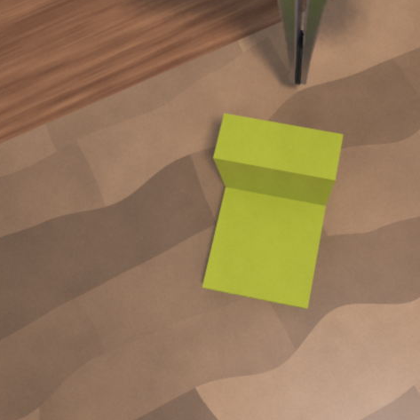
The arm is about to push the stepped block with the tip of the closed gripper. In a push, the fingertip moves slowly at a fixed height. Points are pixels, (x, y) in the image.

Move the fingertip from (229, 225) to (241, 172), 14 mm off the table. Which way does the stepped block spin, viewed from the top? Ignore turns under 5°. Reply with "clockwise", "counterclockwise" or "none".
clockwise
